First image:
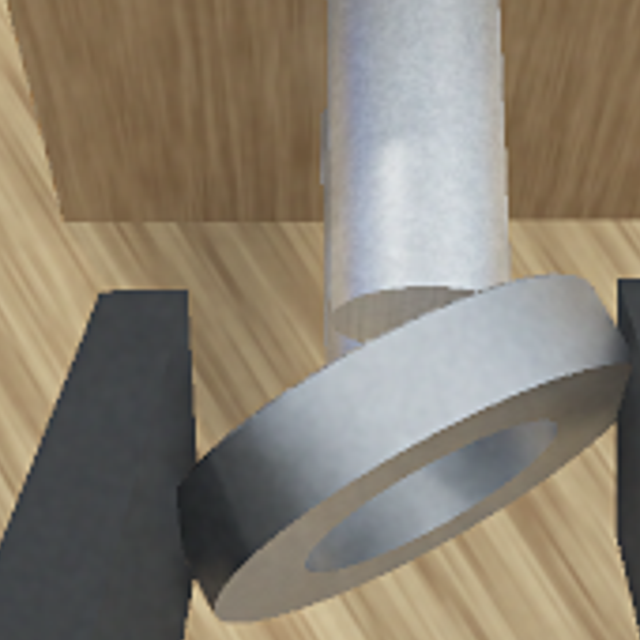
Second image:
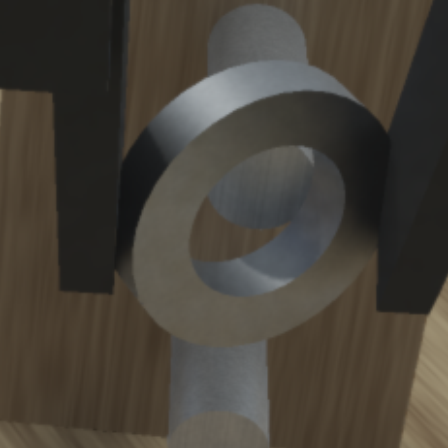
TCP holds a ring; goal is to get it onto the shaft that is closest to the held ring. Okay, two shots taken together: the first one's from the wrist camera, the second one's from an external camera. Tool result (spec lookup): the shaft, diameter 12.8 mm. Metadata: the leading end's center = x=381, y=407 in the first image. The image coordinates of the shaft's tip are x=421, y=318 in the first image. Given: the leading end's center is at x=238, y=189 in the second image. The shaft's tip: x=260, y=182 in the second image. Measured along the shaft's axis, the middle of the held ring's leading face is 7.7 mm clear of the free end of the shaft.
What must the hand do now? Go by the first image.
Swing the ring's rear end 28° to the left and 2° toward the viewer, pivoting on its leading end. Move the ring 2.9 mm to the right and 3.4 mm away from the viewer. Then slide it straight on.
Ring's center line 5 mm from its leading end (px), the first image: x=416, y=470
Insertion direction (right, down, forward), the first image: [-0.02, -0.95, 0.32]
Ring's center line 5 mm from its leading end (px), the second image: x=259, y=212
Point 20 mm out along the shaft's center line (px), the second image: x=263, y=275
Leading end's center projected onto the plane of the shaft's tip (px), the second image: x=237, y=155
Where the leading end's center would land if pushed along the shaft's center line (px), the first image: x=379, y=302
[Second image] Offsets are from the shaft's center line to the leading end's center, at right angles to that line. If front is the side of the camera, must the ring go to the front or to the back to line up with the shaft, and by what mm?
To the back, 3.7 mm.
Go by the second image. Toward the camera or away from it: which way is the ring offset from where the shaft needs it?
Toward
